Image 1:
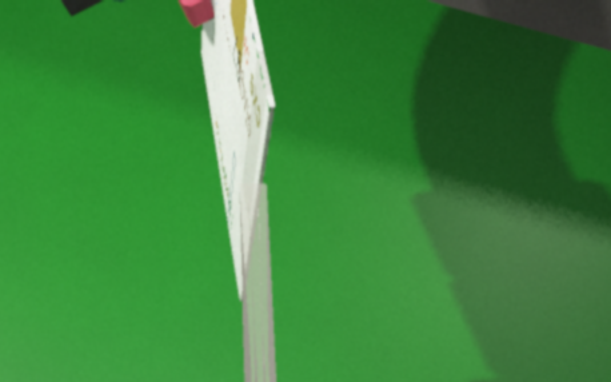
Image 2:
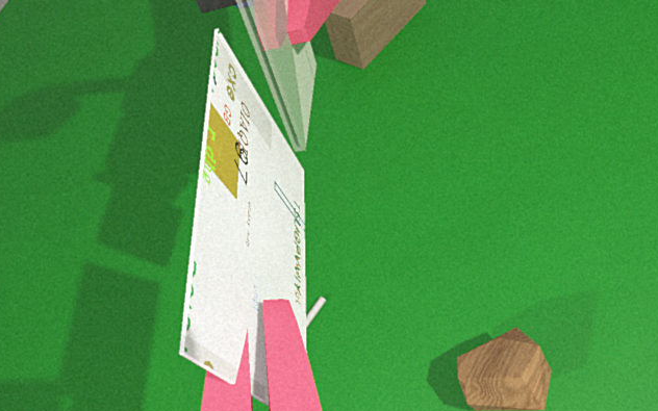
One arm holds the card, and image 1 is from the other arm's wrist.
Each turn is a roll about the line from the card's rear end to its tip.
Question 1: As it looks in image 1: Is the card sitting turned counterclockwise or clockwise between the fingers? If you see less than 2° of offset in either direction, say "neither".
clockwise
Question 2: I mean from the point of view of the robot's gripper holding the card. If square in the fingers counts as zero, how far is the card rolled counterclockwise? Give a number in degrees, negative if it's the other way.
+26
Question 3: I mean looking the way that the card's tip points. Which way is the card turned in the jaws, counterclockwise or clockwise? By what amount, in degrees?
counterclockwise, 26°
